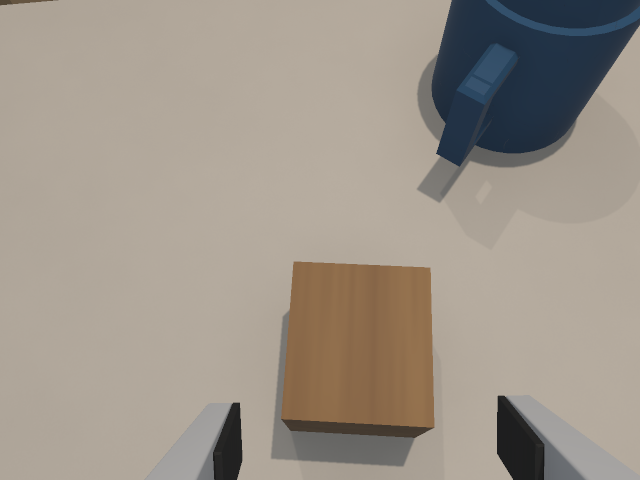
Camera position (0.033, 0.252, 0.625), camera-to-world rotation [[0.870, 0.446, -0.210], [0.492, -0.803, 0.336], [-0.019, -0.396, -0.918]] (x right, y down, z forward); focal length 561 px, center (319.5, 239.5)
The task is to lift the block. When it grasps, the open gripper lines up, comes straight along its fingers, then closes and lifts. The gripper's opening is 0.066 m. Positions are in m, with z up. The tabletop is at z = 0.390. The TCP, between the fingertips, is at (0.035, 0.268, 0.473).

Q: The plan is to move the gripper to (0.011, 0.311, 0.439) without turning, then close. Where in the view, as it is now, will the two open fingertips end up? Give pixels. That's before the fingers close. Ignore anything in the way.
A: (263, 291) and (453, 286)

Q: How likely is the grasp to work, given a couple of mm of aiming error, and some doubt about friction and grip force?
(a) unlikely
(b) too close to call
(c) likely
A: b
